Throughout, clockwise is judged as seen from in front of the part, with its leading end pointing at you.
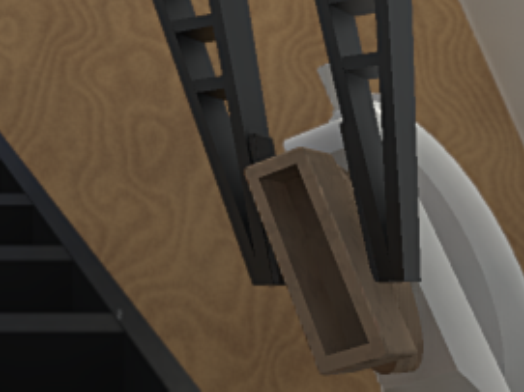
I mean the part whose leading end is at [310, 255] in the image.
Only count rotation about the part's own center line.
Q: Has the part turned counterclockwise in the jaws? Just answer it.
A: Yes
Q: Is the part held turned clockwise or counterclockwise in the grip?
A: Counterclockwise
